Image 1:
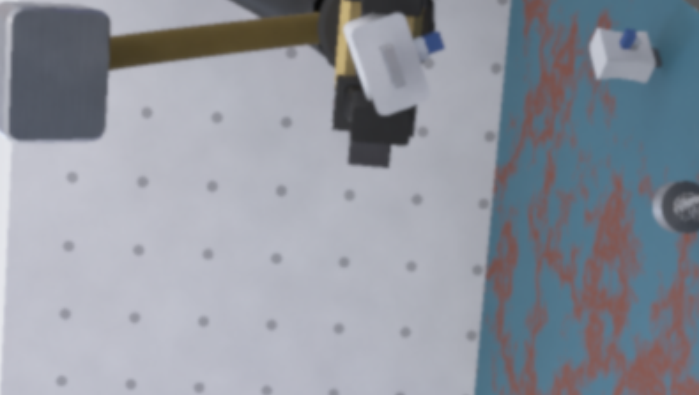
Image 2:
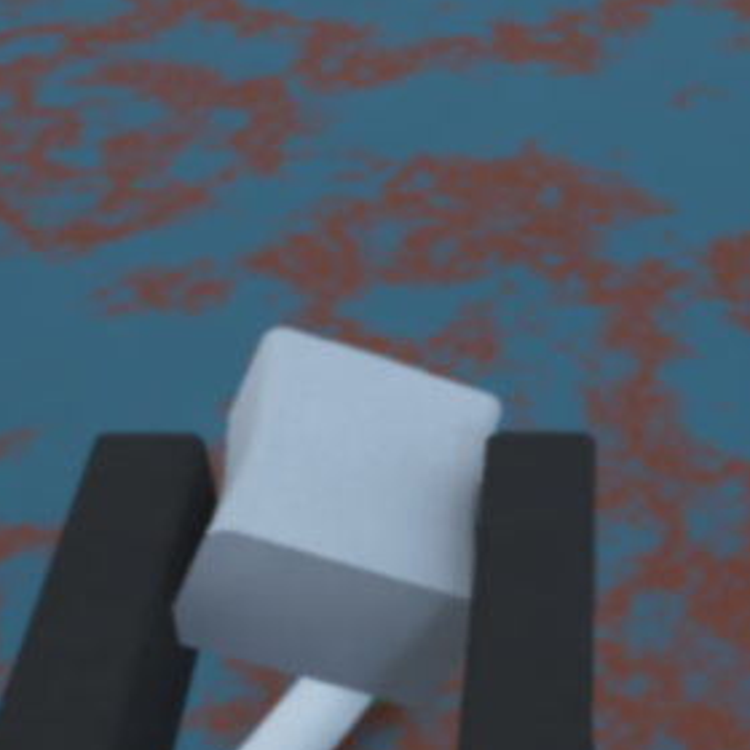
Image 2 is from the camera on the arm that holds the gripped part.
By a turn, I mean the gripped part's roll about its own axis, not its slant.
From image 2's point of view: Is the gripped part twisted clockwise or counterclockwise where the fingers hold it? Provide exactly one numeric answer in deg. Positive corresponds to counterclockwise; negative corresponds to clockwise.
-24.3
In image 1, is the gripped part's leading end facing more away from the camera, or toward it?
toward
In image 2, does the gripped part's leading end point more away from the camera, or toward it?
away
